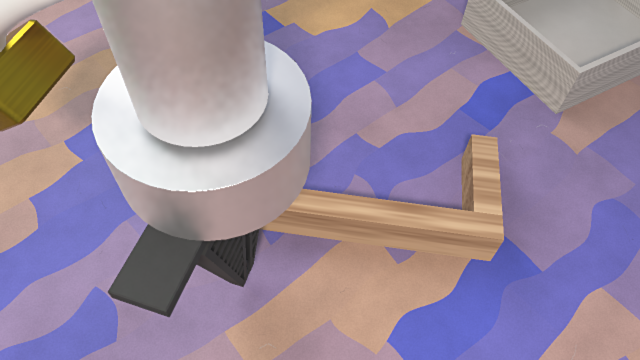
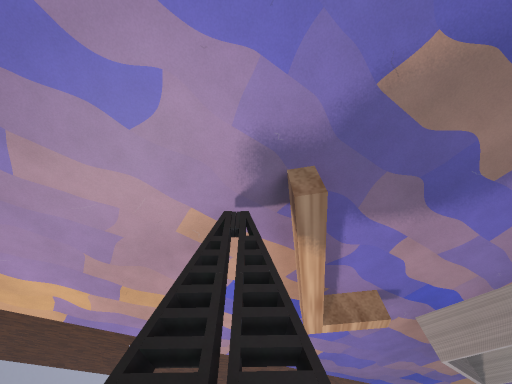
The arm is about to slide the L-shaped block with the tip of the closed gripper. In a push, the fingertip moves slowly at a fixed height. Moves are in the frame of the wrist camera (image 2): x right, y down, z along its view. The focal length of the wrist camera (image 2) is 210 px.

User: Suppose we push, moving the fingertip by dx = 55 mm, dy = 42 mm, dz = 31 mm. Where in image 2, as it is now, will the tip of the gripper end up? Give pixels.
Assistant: (312, 266)

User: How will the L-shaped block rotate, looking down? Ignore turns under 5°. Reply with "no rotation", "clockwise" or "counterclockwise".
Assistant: clockwise
